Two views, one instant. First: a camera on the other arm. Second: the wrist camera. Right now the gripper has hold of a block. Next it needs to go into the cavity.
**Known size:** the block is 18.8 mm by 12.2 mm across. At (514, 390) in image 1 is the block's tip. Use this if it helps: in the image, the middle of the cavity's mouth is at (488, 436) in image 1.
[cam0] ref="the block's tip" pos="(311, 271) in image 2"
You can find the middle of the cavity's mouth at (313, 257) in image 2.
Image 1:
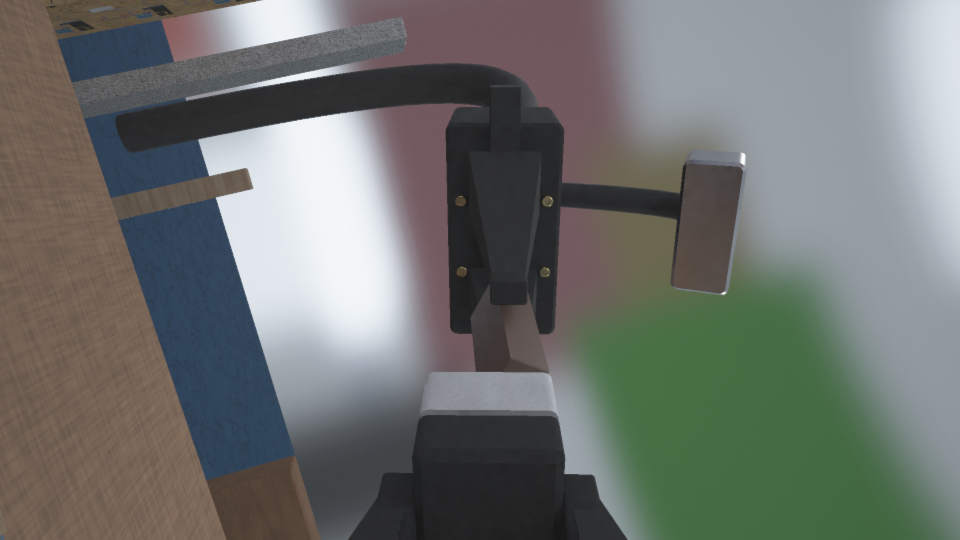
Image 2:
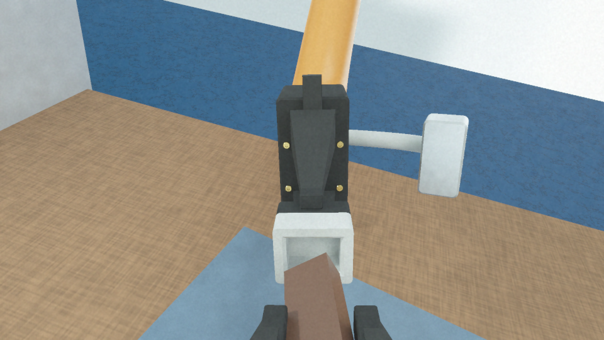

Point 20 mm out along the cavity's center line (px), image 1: (488, 390)
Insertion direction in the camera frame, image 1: [-0.02, 0.38, -0.93]
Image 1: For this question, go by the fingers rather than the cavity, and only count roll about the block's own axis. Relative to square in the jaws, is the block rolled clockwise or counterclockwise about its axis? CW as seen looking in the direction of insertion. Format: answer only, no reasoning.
Counterclockwise
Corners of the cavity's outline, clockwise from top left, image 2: (285, 240), (340, 239), (340, 273), (287, 273)
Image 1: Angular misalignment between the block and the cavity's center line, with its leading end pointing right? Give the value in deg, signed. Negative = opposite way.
4
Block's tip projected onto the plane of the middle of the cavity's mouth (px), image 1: (517, 437)
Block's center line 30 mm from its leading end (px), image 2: (319, 333)
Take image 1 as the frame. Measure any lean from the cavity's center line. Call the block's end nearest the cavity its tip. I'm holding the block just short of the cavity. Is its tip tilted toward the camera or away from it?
Away from the camera.
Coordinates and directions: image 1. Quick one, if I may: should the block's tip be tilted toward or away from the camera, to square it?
Toward
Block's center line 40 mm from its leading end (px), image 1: (500, 314)
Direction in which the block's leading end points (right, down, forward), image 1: [0.06, 0.46, -0.89]
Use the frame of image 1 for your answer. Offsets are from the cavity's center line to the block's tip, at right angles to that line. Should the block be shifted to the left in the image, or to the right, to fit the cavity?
It should be shifted to the left.
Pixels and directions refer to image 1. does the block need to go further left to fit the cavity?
yes
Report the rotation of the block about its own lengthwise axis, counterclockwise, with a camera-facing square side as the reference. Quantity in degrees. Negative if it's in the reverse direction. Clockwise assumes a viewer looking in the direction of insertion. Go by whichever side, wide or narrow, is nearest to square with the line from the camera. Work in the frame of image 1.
36
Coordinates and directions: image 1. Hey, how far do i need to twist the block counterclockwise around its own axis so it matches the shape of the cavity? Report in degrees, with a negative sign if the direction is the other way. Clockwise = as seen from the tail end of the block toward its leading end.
-26
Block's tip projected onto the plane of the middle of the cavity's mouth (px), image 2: (312, 243)
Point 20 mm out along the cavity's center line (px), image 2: (312, 285)
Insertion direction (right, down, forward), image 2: [0.04, -0.37, 0.93]
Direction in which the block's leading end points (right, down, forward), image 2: [-0.06, -0.44, 0.90]
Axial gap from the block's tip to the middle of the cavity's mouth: 20.4 mm
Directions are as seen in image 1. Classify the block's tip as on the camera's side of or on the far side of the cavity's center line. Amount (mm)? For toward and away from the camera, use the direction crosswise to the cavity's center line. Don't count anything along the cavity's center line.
Far side, 0.6 mm
